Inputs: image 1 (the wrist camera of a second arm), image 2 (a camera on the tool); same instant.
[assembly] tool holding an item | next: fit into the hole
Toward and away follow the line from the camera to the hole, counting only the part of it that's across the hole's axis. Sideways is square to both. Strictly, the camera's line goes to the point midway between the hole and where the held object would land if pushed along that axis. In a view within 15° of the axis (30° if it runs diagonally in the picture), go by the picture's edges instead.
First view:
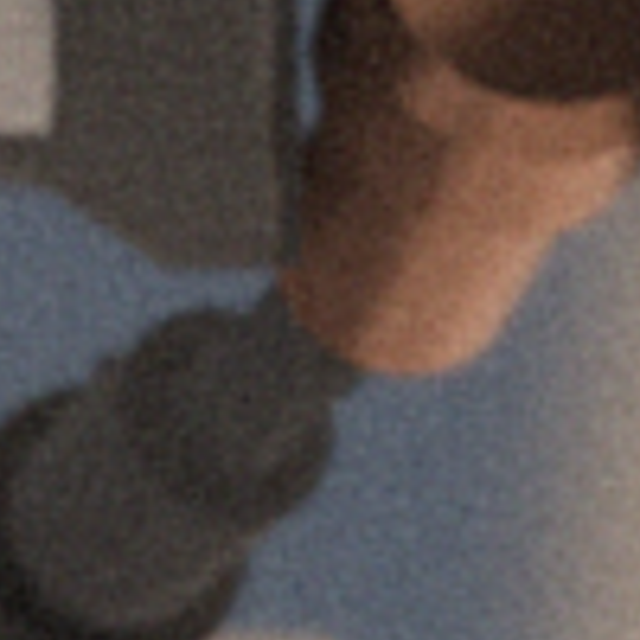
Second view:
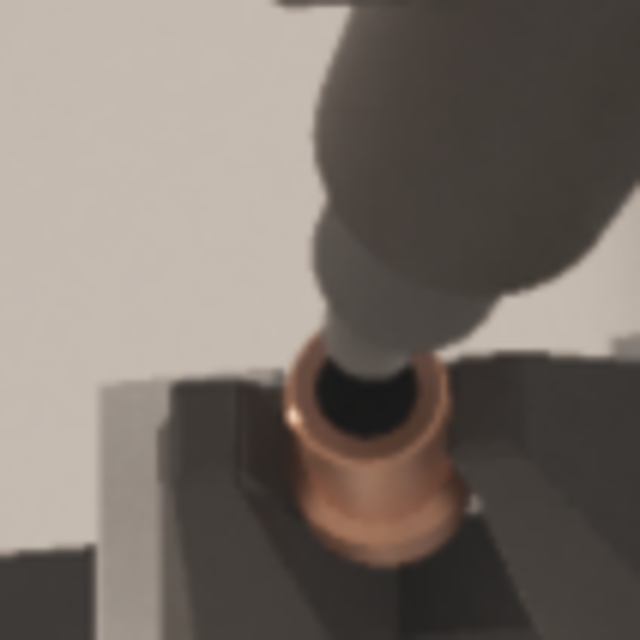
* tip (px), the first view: [343, 307]
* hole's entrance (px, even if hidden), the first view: [394, 259]
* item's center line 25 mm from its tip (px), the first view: [153, 486]
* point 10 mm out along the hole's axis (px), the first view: [349, 352]
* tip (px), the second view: [368, 333]
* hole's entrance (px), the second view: [366, 389]
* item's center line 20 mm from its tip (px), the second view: [427, 225]
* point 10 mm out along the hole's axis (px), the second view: [357, 343]
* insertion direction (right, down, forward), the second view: [-0.03, 0.22, 0.98]
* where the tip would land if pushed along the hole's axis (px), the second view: [375, 370]
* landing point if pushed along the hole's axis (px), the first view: [379, 230]
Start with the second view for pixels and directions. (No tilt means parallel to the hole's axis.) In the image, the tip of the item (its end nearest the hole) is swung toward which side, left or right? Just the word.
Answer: left
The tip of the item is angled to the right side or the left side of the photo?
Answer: It is angled to the left side.
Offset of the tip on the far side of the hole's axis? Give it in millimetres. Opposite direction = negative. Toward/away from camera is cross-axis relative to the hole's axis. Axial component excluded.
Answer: 1.2
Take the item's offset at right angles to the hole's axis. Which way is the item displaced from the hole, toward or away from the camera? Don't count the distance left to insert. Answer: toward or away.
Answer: away
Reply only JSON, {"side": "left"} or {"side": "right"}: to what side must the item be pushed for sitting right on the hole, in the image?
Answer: {"side": "left"}
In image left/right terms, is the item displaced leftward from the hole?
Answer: No
